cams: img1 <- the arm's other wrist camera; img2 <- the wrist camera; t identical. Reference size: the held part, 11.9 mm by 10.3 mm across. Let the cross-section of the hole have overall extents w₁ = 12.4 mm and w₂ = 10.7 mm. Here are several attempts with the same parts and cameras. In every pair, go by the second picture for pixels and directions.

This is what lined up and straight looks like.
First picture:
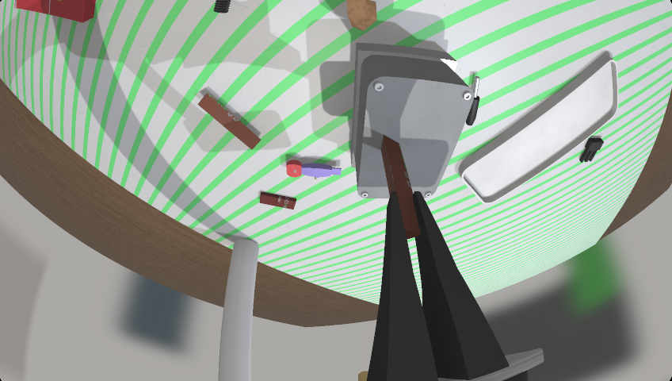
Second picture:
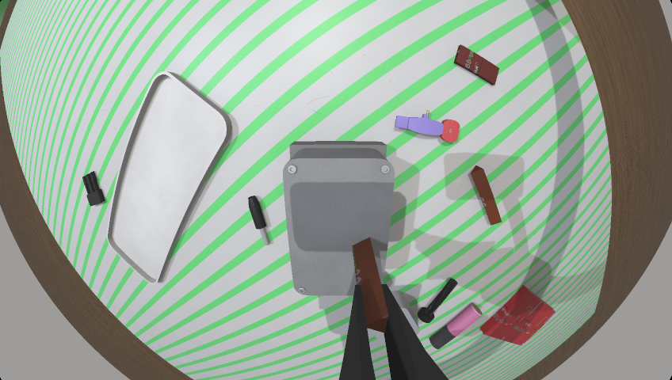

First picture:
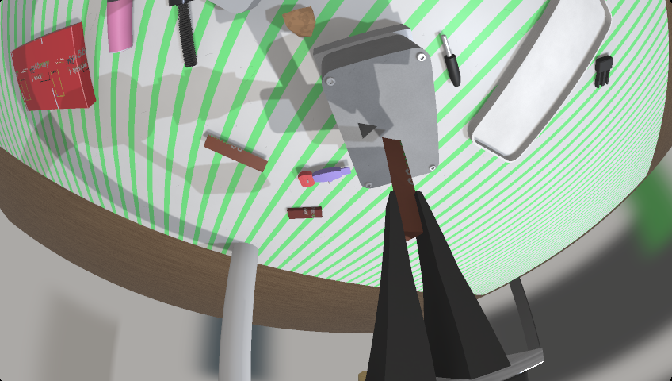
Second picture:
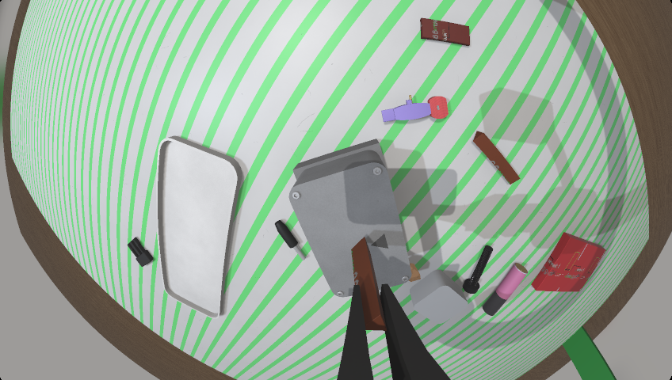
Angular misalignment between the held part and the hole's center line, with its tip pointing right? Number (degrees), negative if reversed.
-4
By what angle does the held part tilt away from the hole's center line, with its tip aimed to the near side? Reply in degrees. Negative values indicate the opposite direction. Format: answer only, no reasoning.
-2
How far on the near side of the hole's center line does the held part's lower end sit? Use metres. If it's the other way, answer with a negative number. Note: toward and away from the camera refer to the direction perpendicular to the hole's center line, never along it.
+0.0060
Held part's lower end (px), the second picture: (361, 245)
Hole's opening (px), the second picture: (381, 242)
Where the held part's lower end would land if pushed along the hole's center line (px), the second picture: (361, 237)
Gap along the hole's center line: 0.0092 m

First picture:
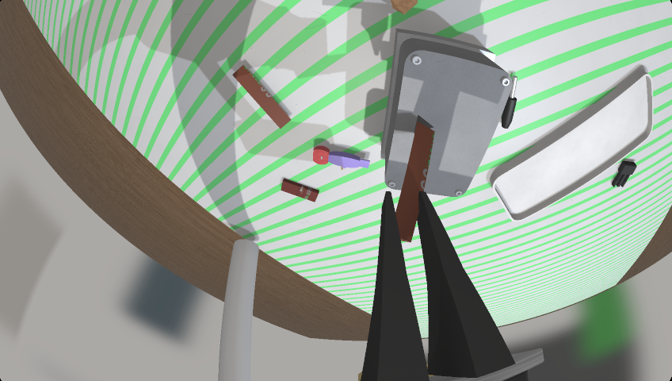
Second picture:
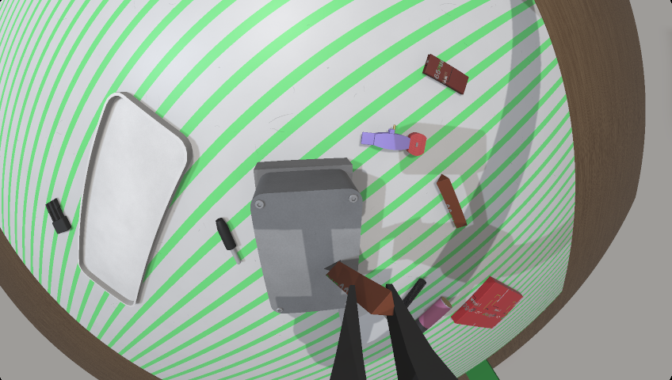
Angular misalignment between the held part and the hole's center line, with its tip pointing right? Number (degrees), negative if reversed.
-15
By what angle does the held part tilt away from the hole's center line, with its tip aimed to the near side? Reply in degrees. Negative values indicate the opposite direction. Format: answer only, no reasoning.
-24
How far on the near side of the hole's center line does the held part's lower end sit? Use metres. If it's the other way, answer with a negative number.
0.0000
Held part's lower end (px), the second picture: (335, 271)
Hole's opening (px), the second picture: (334, 267)
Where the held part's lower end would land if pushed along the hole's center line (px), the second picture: (334, 267)
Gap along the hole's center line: 0.0036 m

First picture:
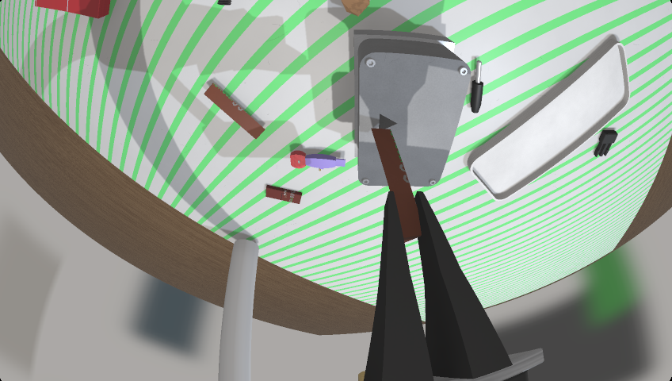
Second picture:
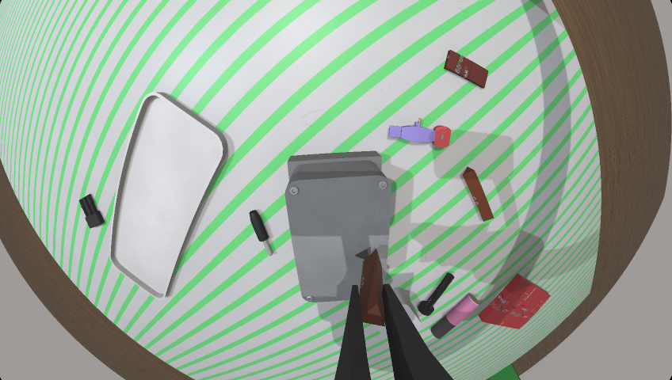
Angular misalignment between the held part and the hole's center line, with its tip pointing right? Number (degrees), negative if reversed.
+7
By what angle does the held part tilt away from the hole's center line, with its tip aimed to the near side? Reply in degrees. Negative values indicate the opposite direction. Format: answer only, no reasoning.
-17
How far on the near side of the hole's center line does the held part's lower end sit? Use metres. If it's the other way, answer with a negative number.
+0.0008
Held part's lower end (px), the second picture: (373, 258)
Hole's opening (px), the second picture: (365, 254)
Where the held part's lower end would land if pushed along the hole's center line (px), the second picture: (371, 251)
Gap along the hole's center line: 0.0070 m
